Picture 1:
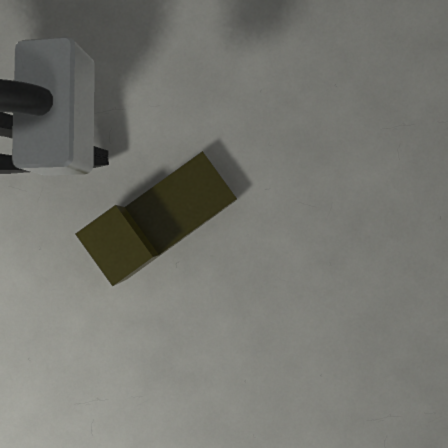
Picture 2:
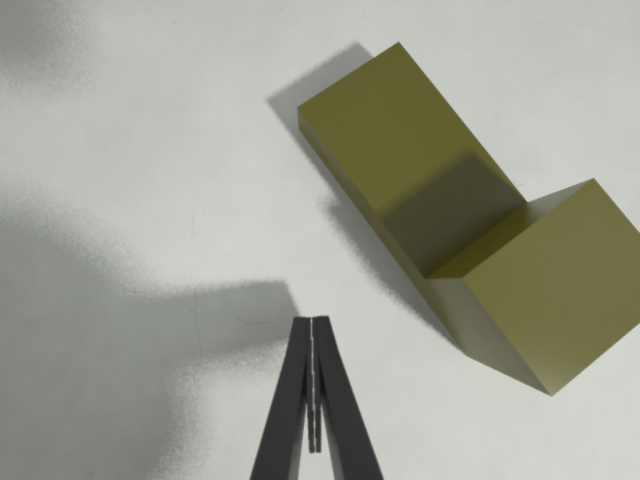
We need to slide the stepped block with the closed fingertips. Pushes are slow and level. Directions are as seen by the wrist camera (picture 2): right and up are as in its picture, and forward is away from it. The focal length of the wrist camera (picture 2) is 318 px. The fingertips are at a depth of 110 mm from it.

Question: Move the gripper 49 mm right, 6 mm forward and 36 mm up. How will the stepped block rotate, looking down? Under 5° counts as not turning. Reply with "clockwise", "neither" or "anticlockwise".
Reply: neither

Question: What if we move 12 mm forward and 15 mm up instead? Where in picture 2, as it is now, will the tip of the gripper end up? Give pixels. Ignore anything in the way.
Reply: (312, 288)

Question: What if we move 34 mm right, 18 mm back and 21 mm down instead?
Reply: (429, 429)

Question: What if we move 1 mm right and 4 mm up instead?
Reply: (316, 323)

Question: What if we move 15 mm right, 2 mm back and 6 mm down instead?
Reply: (357, 355)
